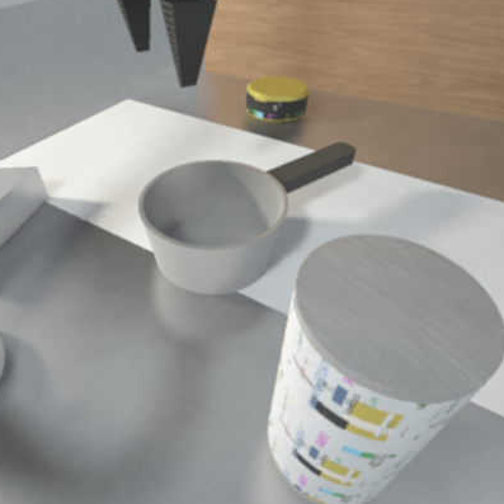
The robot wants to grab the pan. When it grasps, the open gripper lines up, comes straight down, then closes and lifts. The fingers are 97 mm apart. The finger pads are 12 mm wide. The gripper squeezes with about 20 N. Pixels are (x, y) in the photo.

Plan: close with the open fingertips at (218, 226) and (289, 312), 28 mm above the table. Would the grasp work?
Yes.
